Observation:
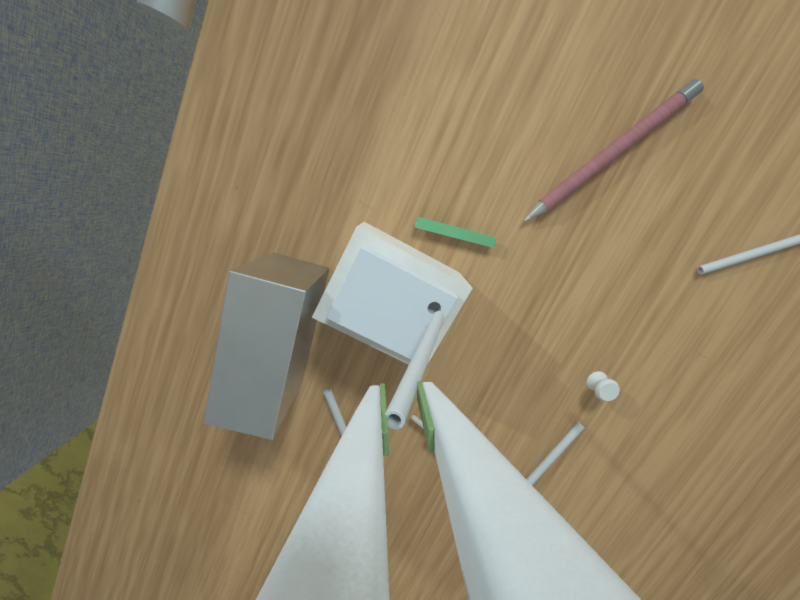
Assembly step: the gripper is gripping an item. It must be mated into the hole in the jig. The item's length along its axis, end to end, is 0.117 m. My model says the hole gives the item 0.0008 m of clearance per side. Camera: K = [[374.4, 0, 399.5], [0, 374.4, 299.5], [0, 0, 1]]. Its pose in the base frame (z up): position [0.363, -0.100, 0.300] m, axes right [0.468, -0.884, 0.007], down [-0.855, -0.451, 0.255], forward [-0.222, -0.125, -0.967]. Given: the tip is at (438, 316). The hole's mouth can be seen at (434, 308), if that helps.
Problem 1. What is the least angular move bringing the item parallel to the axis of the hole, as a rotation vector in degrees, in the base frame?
[12, 6, 0]
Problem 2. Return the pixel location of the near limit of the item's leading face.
(437, 311)
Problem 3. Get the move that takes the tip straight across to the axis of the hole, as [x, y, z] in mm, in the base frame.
[1.4, 2.9, 0.0]
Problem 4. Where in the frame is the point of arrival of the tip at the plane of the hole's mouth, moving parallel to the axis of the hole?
(437, 312)
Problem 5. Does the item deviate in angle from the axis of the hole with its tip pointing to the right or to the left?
right
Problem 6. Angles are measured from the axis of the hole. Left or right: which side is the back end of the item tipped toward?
Left
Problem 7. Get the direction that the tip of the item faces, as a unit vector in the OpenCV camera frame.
[0.22, -0.24, 0.94]
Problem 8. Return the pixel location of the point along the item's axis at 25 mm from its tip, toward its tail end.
(433, 329)
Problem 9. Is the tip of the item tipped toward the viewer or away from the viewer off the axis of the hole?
away
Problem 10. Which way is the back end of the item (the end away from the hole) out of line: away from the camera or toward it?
Toward it
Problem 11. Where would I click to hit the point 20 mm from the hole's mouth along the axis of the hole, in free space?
(437, 317)
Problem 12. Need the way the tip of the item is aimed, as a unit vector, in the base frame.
[0.10, -0.20, -0.97]
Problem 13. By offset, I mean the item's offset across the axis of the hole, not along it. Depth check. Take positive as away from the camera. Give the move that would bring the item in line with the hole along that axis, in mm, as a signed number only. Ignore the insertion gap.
-3
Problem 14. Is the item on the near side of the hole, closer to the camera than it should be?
No
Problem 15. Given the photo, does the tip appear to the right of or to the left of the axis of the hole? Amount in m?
0.001 m right
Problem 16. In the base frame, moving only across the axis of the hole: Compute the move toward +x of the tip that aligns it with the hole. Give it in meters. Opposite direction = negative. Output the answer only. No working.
+0.001
